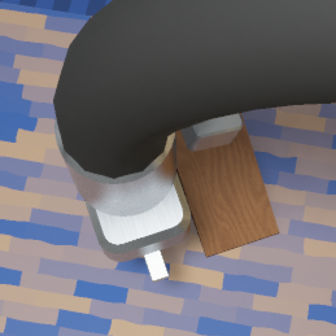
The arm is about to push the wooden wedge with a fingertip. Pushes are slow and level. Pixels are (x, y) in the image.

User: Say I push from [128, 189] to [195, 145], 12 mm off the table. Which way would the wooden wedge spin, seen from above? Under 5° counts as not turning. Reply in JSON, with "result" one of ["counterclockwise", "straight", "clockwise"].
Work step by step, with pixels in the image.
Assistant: In the image, it goes mostly right.
The center of mass is at [217, 170].
The push's line passes above the center of mass.
Pushing right, above the center of mass, turns it clockwise.
Answer: {"result": "clockwise"}
